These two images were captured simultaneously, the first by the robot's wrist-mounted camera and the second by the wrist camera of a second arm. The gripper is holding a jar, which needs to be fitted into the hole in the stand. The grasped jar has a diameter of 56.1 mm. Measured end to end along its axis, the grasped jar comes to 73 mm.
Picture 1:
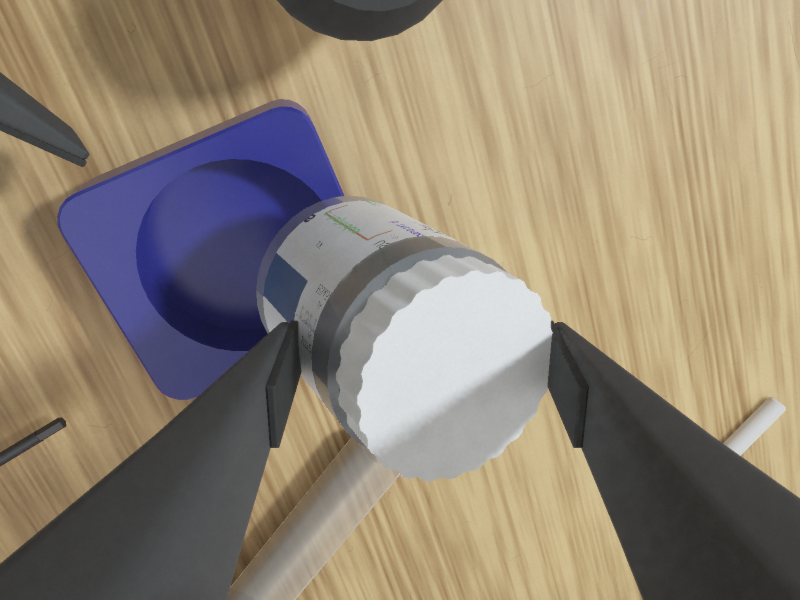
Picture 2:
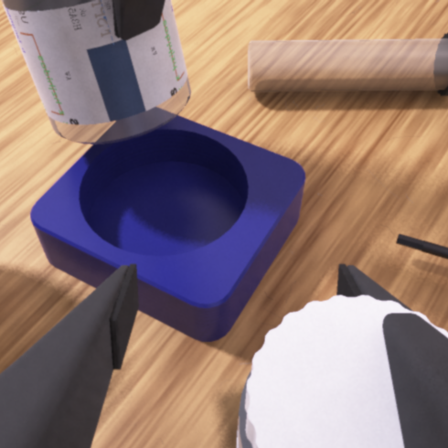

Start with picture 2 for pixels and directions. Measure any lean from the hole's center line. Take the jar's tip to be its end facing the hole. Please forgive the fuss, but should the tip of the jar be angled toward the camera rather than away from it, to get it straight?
No
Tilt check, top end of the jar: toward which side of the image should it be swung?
Right
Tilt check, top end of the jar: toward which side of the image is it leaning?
Left
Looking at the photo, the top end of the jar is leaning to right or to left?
left
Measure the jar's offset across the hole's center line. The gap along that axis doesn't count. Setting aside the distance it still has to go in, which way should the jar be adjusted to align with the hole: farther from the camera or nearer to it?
Nearer
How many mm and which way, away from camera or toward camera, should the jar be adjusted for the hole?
29.3 mm toward the camera.
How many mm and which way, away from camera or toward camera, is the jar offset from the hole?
29.3 mm away from the camera.
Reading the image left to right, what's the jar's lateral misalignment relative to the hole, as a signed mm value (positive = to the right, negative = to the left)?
-11.4 mm
